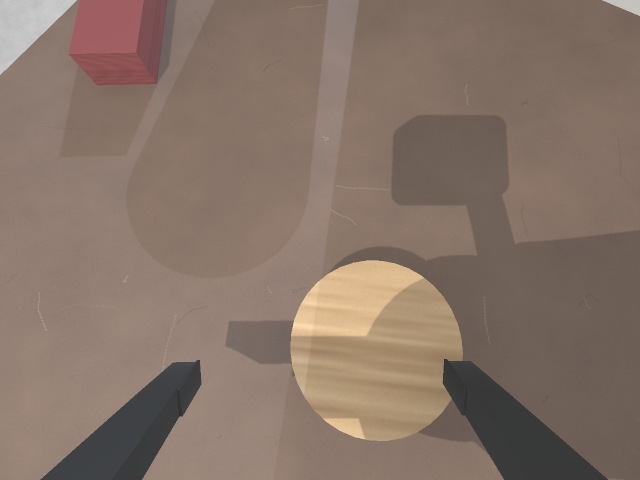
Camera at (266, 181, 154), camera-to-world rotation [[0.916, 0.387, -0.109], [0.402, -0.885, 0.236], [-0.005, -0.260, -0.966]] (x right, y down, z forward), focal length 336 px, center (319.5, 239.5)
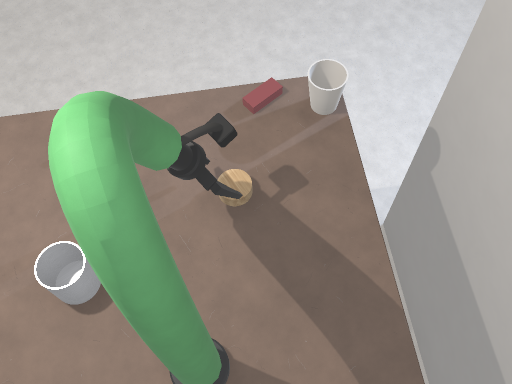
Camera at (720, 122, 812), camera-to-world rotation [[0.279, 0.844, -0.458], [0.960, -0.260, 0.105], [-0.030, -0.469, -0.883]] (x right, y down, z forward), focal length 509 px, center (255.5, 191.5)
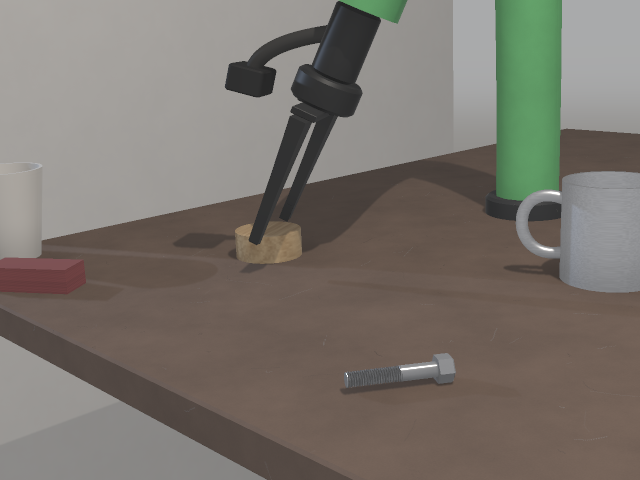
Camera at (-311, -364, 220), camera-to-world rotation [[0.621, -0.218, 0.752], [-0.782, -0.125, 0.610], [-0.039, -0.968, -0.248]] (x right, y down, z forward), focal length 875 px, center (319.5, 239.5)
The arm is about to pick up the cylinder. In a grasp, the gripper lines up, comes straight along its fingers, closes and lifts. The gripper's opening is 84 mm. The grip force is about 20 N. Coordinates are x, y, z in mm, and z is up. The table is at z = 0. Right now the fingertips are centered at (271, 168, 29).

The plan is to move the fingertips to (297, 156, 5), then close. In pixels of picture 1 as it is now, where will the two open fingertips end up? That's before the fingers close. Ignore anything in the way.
(262, 420) and (472, 419)

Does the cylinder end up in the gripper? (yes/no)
no
